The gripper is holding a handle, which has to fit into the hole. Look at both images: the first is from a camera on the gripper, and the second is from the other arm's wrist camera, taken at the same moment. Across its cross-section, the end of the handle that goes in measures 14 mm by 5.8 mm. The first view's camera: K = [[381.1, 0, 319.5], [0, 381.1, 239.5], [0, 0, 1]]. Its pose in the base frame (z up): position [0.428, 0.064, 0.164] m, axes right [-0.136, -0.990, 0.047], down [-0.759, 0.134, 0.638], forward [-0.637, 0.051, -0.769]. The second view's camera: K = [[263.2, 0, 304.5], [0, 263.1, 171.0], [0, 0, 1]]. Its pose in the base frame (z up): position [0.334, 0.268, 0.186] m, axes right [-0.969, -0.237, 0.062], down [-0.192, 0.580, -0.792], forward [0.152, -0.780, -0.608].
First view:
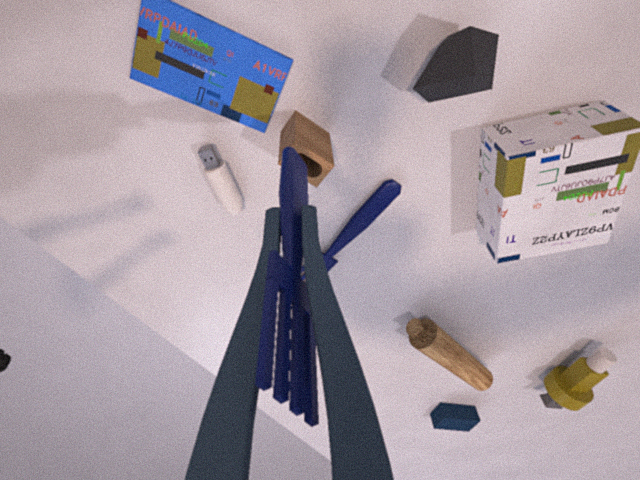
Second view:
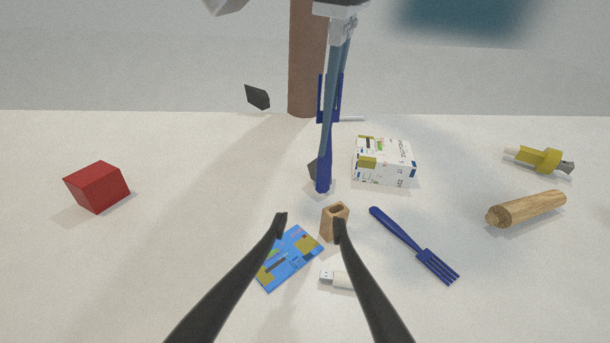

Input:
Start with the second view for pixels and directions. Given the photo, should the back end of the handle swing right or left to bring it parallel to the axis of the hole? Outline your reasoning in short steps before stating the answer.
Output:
Leading end at (322, 192)
30 mm back along its center line: (324, 166)
If it were straight, that would be at (325, 167)
The difference has a component of 1.6 px left
At about 1.12 px/mm, that's 1.6 / 1.12 = 1.4 mm
Its back end leans asin(1.4 / 30) = 3° that way, so its leading end points right
Final answer: right
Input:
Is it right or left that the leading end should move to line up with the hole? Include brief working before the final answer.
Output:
Leading end at (322, 192), hole at (336, 208)
Gap along the axis ≈ 20.5 mm
Pushed straight in, it lands at (320, 207)
Its miss has a component of 16.1 px left
Scale that way ≈ 1.0 px/mm
Offset = 16.1 / 1.0 = 16.1 mm
Final answer: right
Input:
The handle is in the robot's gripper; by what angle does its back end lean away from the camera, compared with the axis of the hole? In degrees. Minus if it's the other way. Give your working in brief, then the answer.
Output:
Leading end at (322, 192)
30 mm back along its center line: (324, 166)
If it were straight, that would be at (325, 167)
The difference has a component of 0.1 px away from the camera
At about 0.66 px/mm, that's 0.1 / 0.66 = 0.2 mm
Its back end leans asin(0.2 / 30) = 0° that way
Final answer: 0
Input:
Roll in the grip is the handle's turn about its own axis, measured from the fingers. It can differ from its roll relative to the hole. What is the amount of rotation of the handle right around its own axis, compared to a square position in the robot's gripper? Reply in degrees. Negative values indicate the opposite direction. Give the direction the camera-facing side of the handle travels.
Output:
+29
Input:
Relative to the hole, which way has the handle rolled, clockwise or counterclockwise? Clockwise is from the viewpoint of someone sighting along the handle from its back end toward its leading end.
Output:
clockwise
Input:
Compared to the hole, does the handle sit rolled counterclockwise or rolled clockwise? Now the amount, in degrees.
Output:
clockwise, 22°
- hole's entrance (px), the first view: (306, 165)
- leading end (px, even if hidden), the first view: (295, 156)
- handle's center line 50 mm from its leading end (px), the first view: (293, 223)
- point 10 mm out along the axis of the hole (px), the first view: (306, 176)
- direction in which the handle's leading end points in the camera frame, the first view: [-0.04, -0.60, 0.80]
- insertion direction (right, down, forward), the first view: [-0.05, -0.64, 0.77]
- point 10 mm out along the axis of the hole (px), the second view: (337, 201)
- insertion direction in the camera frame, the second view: [-0.06, 0.79, 0.61]
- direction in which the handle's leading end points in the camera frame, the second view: [-0.02, 0.80, 0.60]
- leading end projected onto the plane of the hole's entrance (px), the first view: (295, 136)
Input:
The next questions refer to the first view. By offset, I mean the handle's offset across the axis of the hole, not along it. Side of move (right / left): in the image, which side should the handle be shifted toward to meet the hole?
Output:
Right
